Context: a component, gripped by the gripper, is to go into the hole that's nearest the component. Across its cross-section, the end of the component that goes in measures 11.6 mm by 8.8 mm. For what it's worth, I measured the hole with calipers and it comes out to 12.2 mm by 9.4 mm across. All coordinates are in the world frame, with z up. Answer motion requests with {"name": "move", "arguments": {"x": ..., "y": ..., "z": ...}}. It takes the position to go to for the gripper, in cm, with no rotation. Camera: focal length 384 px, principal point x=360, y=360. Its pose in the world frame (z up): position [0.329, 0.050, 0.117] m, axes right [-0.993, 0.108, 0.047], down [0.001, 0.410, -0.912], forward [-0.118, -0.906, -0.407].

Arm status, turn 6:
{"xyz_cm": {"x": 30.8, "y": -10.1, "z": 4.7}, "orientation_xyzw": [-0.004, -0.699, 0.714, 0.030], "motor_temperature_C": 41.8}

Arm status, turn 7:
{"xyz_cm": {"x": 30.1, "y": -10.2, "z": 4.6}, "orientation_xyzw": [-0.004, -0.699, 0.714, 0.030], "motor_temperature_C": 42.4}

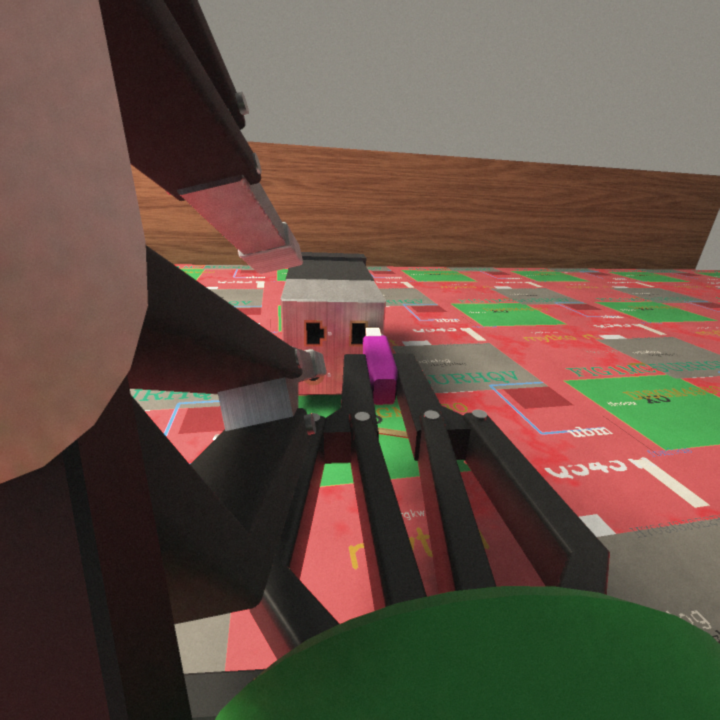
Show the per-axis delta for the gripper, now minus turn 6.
{"x": -0.7, "y": -0.1, "z": -0.1}
